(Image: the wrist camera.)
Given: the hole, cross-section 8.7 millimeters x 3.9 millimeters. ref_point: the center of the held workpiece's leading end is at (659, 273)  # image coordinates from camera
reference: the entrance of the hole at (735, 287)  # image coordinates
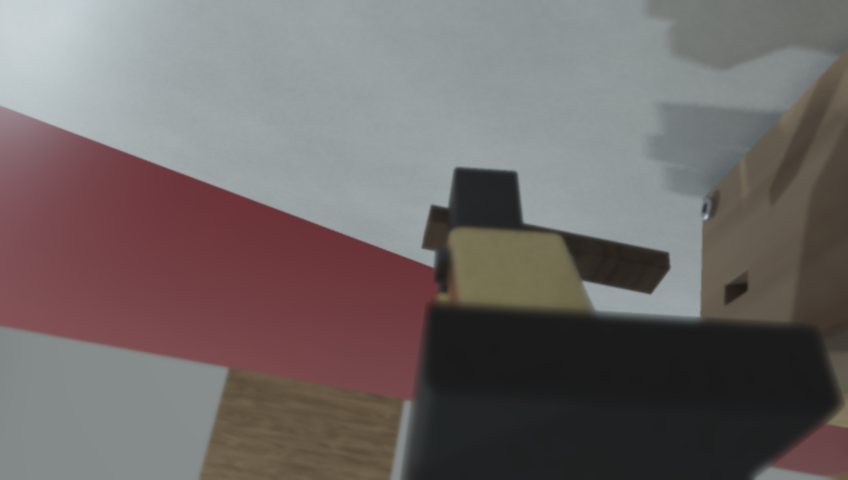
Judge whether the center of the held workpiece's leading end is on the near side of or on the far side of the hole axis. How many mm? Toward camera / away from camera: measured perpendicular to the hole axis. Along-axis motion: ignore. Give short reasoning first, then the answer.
Leading end at (659, 273), hole at (735, 287)
Gap along the axis ≈ 13.2 mm
Pushed straight in, it lands at (735, 287)
Its miss has a component of 0.3 px to the far side
Scale that way ≈ 2.45 px/mm
Offset = 0.3 / 2.45 = 0.1 mm
Answer: Far side, 0.1 mm
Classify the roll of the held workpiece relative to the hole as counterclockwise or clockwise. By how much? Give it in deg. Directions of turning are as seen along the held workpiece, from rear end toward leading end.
Counterclockwise, 15°
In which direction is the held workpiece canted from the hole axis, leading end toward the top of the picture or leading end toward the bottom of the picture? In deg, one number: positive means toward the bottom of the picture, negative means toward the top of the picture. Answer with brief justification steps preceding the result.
Leading end at (659, 273)
30 mm back along its center line: (489, 239)
If it were straight, that would be at (488, 243)
The difference has a component of 4.1 px toward the top of the picture
At about 5.8 px/mm, that's 4.1 / 5.8 = 0.7 mm
Its rear end leans asin(0.7 / 30) = 1° that way, so its leading end points toward the bottom of the picture
Answer: 1
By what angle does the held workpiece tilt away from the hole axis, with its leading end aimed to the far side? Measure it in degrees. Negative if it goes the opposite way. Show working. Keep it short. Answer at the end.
If it were straight, the held workpiece would be seen about 73° from end-on
It's seen about 70° from end-on
Its rear end leans 73 - 70 = 3° to the near side, so its leading end points to the far side
Answer: 3
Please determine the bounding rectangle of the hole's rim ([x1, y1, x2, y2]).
[724, 268, 747, 305]
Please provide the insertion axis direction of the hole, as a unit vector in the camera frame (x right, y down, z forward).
[0.98, 0.17, -0.02]
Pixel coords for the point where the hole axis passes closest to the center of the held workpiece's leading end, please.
(659, 274)
